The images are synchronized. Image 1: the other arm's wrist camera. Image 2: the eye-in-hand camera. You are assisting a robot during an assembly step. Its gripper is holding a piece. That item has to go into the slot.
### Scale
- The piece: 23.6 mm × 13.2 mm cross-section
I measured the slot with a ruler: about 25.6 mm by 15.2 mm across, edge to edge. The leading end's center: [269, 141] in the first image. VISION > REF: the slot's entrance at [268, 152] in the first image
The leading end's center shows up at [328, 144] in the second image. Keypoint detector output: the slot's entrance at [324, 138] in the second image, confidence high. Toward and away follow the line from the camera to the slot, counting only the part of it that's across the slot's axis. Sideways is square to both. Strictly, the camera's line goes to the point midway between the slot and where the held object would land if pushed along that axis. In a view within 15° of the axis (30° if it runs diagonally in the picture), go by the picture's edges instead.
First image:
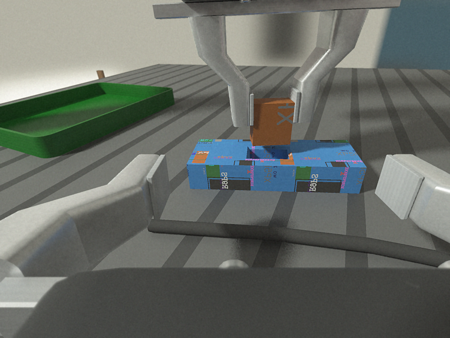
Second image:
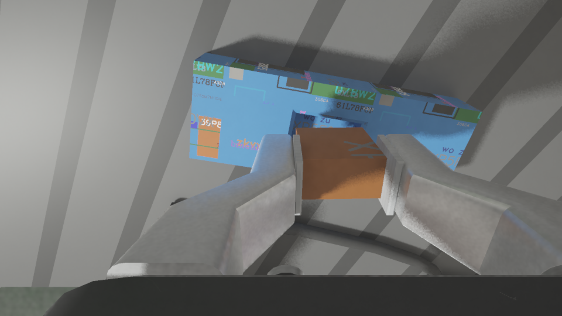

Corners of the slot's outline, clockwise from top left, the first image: [249, 147], [287, 147], [289, 158], [248, 157]
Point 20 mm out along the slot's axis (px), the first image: [270, 123]
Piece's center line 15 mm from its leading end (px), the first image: [270, 118]
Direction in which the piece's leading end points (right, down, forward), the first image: [0.01, 0.87, 0.50]
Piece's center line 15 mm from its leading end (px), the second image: [335, 162]
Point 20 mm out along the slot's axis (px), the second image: [332, 162]
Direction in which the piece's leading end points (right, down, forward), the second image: [-0.03, -0.43, 0.90]
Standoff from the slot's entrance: 8 mm
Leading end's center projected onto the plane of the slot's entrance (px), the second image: [325, 136]
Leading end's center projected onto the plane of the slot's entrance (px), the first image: [268, 151]
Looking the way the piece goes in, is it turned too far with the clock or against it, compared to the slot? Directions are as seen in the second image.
Against it
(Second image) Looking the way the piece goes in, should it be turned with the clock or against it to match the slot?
With it
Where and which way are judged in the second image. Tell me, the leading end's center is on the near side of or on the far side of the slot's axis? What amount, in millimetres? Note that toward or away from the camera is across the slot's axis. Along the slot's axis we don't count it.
Near side, 1 mm
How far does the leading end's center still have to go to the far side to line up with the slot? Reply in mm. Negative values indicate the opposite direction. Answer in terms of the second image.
1
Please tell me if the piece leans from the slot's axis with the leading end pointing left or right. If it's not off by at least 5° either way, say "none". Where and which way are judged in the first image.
none
